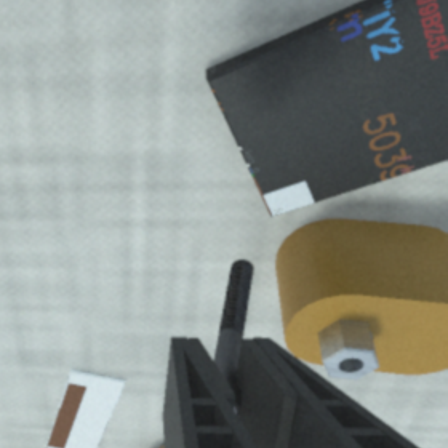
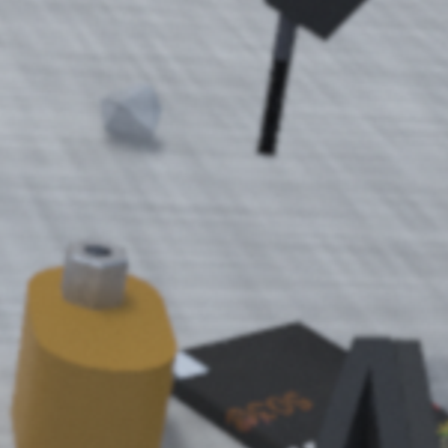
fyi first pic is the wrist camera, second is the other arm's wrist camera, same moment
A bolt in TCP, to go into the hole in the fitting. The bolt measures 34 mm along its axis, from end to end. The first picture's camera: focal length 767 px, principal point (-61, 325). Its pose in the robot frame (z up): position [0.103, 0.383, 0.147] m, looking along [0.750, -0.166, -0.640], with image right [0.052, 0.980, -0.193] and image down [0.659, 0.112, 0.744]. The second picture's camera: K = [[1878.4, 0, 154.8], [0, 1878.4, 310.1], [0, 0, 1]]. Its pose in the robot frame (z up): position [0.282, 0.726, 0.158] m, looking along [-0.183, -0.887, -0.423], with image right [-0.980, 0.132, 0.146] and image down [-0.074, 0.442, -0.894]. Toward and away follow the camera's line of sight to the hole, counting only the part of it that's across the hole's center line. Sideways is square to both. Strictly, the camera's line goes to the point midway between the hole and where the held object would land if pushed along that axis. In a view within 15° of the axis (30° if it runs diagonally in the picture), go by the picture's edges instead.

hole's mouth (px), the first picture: (351, 365)
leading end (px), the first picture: (242, 267)
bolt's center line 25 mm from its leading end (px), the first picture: (225, 369)
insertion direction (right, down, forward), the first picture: [0.19, -0.74, 0.64]
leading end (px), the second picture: (265, 154)
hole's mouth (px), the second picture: (98, 250)
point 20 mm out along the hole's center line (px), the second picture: (114, 139)
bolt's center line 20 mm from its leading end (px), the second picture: (284, 46)
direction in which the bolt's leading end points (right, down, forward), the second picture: [-0.15, 0.95, 0.26]
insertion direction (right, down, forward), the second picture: [-0.15, 0.89, 0.42]
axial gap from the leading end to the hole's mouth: 0.85 cm
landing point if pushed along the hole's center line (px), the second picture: (257, 197)
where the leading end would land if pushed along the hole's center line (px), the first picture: (239, 235)

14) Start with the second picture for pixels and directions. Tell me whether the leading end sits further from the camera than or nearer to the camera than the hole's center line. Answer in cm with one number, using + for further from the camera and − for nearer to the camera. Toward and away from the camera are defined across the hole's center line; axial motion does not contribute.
3.64

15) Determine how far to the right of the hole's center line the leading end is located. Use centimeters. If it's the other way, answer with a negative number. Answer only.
2.60

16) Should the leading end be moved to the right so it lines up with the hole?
no

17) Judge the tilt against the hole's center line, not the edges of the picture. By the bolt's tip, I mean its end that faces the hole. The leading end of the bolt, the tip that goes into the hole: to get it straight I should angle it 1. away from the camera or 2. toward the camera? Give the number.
1
